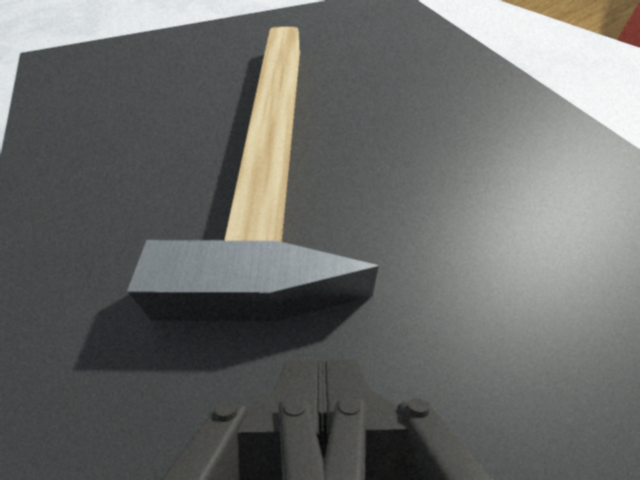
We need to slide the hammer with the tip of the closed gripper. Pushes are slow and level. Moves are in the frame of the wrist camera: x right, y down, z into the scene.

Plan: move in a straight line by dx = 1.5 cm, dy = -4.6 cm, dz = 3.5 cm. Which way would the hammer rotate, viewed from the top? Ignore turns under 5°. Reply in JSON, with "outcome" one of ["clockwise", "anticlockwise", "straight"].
{"outcome": "anticlockwise"}
